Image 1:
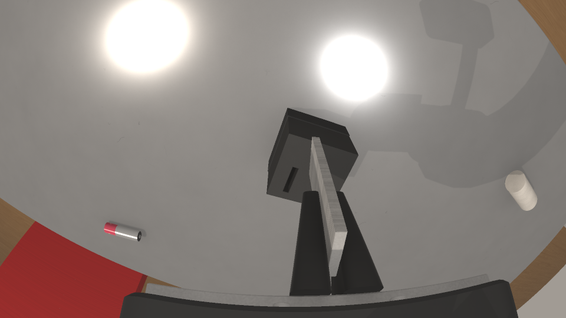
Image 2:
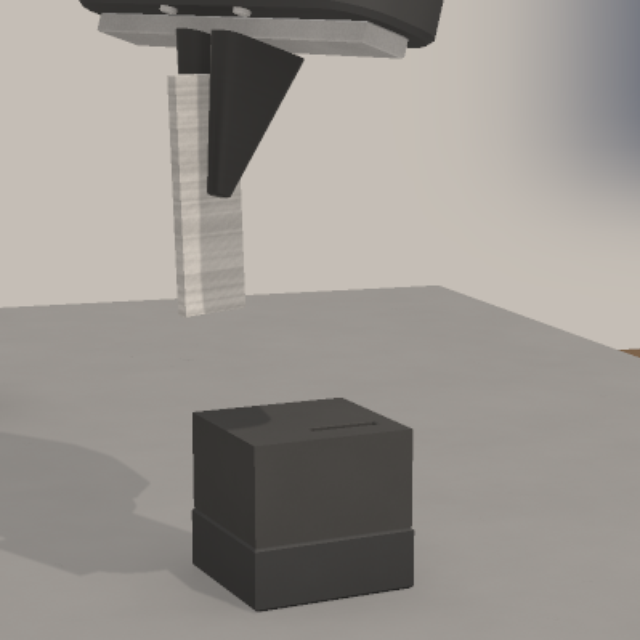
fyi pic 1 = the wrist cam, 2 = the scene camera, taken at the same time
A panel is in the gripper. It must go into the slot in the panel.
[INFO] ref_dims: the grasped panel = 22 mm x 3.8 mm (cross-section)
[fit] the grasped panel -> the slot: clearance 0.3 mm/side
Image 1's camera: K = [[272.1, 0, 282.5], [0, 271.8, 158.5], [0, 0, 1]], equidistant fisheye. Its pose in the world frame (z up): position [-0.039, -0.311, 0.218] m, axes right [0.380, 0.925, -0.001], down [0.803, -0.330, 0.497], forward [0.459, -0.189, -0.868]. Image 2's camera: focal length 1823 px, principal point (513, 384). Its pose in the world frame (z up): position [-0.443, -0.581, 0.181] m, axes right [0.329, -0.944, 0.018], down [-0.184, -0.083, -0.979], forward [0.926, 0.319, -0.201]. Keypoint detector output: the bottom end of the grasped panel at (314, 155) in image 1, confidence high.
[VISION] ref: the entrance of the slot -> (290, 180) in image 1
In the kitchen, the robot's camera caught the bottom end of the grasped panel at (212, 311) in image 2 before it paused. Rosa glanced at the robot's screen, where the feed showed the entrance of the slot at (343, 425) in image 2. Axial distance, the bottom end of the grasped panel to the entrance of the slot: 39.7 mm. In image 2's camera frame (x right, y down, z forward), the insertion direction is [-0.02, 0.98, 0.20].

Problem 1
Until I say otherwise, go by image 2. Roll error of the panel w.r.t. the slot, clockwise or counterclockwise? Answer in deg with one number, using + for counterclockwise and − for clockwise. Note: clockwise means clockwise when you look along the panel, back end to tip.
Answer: 17
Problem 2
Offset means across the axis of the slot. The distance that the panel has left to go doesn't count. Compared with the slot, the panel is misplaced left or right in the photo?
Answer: Left
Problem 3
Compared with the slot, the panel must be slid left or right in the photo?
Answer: Right
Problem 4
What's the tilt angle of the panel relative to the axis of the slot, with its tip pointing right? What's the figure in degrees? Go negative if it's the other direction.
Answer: 1
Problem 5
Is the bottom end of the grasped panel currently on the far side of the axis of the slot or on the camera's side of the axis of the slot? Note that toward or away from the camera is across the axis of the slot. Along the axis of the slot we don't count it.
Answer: Camera's side
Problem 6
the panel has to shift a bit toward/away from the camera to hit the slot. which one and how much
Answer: away, 20.0 mm
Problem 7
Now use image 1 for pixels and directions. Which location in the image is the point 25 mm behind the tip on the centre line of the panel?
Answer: (319, 181)
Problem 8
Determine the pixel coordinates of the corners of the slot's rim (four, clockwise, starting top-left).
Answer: (292, 167), (298, 168), (288, 192), (282, 191)
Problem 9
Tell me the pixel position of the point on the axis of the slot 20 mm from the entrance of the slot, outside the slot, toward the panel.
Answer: (291, 197)
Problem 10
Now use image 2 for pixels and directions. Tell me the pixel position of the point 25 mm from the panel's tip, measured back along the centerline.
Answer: (208, 228)
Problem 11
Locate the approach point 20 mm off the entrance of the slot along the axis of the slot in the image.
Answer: (343, 363)
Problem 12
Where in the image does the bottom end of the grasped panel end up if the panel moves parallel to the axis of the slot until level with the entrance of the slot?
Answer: (214, 442)
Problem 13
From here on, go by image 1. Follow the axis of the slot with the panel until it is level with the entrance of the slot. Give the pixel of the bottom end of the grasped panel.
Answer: (307, 126)
